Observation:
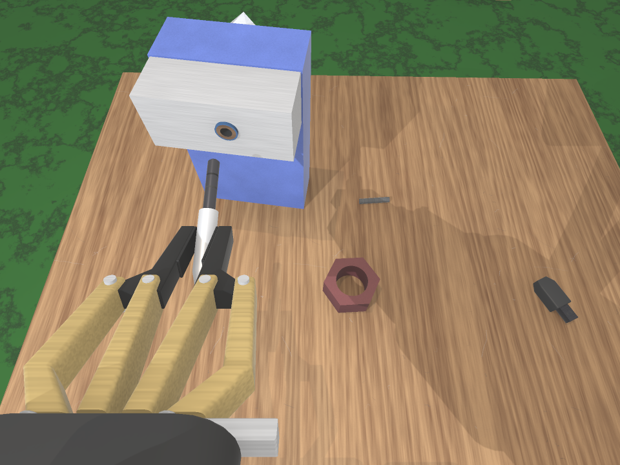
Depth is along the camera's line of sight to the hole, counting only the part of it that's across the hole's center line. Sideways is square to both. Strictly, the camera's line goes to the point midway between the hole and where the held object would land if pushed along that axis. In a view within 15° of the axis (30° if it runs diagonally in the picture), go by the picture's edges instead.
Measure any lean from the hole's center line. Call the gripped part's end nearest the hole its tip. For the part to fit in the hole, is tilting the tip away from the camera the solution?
Yes

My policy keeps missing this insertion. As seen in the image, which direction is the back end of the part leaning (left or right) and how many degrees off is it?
Right, 11 degrees

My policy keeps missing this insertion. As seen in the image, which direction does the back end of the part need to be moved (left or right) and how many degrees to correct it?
Left, 11 degrees

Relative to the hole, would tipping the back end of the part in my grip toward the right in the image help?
No

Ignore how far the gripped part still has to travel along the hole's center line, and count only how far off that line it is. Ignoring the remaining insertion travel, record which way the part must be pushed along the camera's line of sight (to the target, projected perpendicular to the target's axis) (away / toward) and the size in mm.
Away, 3.3 mm

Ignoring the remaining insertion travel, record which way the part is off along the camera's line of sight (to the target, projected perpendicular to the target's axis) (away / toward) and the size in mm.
Toward, 3.3 mm

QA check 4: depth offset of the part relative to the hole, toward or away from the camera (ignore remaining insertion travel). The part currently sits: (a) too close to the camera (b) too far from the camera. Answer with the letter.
a

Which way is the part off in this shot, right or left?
It's off to the left.

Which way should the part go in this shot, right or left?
It should go right.
